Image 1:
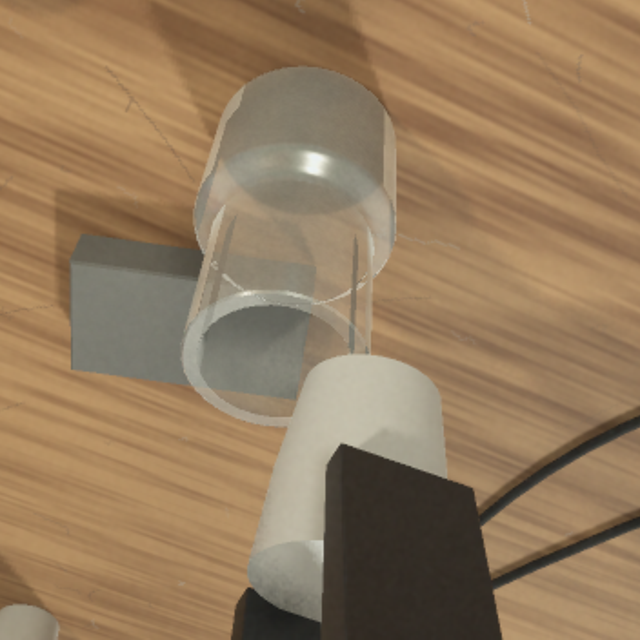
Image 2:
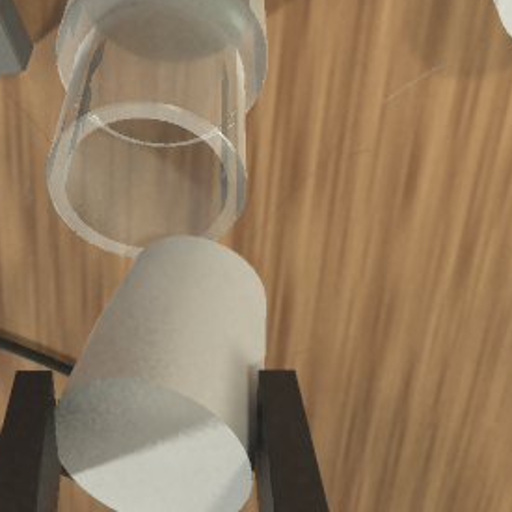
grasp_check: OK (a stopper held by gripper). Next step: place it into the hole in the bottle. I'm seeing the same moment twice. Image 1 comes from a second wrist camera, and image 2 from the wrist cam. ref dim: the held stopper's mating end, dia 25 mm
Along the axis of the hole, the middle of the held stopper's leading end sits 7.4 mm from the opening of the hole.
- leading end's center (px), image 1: (372, 395)
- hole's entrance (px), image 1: (274, 363)
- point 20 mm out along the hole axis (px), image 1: (259, 468)
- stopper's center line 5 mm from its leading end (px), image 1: (368, 425)
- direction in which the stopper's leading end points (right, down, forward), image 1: [0.15, -0.62, 0.77]
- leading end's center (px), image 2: (197, 290)
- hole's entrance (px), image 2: (145, 185)
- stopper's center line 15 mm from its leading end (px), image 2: (173, 369)
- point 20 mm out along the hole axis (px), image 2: (133, 284)
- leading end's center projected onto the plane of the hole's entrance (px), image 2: (198, 254)
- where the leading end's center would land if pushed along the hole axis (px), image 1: (372, 359)
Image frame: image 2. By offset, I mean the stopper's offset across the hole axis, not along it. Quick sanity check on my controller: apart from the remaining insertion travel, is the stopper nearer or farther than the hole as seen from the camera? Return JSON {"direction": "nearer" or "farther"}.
{"direction": "farther"}
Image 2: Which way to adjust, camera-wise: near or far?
Near.
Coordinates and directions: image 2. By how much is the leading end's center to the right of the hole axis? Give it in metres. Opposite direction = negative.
0.009
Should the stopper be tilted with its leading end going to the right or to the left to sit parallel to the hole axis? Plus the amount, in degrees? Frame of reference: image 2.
10.7° left
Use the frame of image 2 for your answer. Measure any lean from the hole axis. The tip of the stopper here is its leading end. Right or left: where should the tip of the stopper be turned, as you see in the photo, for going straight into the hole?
left
